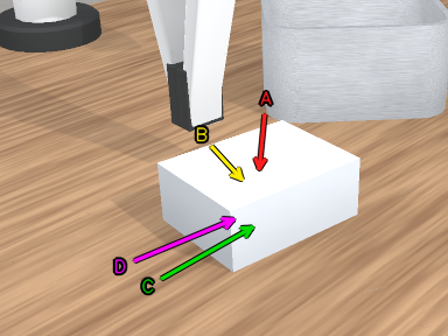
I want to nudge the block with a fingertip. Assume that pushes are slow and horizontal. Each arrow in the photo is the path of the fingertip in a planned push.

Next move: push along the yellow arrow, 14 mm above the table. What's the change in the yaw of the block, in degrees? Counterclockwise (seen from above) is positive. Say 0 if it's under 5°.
0
